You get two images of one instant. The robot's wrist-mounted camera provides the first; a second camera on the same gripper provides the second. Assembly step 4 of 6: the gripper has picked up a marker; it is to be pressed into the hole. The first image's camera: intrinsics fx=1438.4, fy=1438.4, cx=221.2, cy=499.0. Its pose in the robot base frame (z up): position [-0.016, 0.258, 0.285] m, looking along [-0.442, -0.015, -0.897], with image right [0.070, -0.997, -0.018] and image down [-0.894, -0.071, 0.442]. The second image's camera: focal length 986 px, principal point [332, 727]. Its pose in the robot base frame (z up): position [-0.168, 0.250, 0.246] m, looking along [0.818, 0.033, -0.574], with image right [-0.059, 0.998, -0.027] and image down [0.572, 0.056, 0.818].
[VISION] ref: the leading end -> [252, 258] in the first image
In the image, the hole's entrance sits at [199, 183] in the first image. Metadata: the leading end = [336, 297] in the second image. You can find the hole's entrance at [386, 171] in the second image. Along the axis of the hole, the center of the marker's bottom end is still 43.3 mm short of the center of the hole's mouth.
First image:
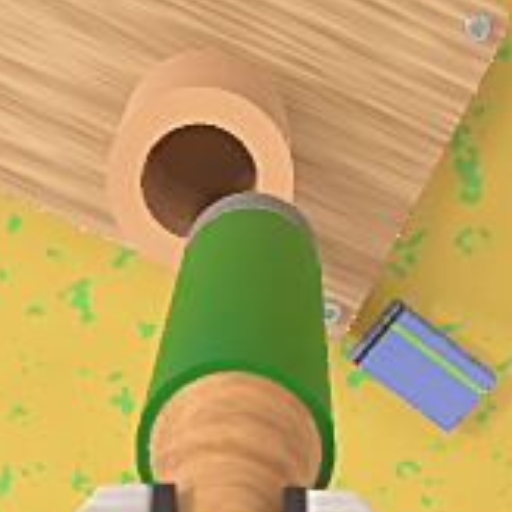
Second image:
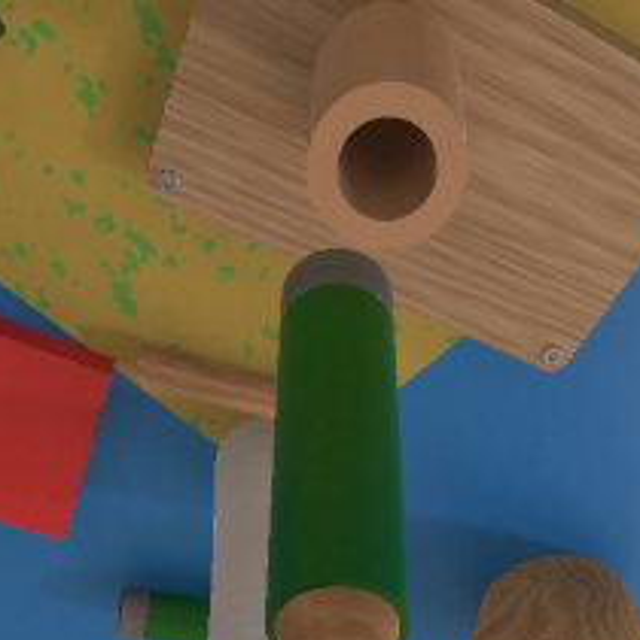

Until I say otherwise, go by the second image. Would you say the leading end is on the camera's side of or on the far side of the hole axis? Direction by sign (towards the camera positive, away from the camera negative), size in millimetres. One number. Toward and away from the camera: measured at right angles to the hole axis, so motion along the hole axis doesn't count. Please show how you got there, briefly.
The second image: leading end at [336, 297], hole at [386, 171]
The first image: leading end at [252, 258], hole at [199, 183]
Let g be the gap along the axis, d the offset away from the second image's camera, and s the offset to the right in the second image
s ≈ -8.7 mm
In the second image it looks 18.4 mm out along the axis: 0.43 g + 0.9 d + 0.04 s = 18.4
In the first image it looks 9.1 mm out along the axis: 0.24 g - 0.96 d + 0.13 s = 9.1
Solving: g = 43.3 mm, d = 0.2 mm
Final answer: -0.2
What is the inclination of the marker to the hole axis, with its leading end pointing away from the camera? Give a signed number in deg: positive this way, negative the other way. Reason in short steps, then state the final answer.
If it were straight, the marker would be seen about 31° from end-on
It's seen about 33° from end-on
Its rear end leans 33 - 31 = 2° away from the camera, so its leading end points towards the camera
Final answer: -2
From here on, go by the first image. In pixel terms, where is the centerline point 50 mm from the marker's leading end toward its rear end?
[241, 377]
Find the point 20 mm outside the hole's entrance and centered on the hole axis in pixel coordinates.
[195, 215]
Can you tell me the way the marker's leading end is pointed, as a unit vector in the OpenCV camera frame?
[0.04, -0.41, 0.91]
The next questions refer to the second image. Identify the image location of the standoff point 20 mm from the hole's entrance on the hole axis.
[387, 224]
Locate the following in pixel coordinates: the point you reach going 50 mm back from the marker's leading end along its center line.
[337, 508]
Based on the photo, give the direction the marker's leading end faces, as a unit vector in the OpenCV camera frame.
[0.00, -0.84, 0.54]
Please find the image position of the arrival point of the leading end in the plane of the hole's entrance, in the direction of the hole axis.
[342, 172]
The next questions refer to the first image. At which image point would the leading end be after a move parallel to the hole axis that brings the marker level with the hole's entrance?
[251, 182]
